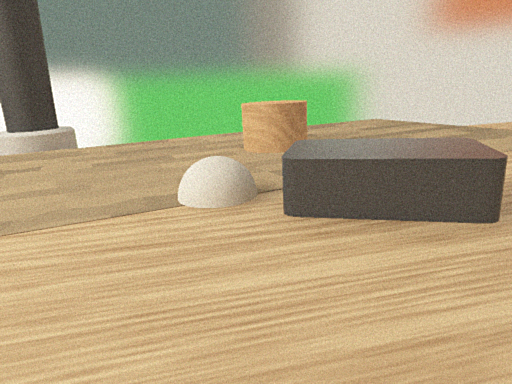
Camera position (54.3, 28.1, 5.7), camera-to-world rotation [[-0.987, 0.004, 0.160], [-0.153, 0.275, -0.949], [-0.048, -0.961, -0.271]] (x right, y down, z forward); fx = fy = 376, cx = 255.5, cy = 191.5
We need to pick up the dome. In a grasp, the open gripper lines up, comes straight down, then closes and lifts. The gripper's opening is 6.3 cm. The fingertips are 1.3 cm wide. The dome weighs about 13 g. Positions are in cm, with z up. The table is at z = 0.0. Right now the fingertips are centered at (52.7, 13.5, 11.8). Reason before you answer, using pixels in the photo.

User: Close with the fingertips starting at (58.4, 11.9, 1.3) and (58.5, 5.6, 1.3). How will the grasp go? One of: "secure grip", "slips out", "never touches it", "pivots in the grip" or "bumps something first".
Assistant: Open fingertips: (226, 188) and (248, 161)
Their height above the table: 1.3 cm
Way in: clear.
The fingers overlap it by 0.8 cm from their tips.
They meet a corner or a slope.
That's too steep for friction to hold.
Answer: slips out
